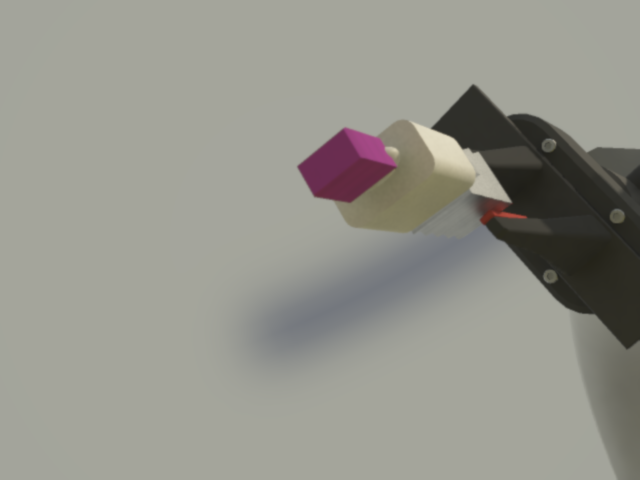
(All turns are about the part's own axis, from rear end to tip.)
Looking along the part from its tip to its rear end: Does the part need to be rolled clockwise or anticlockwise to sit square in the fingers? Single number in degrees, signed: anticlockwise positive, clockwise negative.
9
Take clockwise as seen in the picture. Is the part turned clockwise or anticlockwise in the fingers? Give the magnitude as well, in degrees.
9° clockwise
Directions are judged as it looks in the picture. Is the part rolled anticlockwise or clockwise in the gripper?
Clockwise
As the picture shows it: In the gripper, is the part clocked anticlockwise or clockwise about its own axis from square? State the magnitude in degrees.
9° clockwise
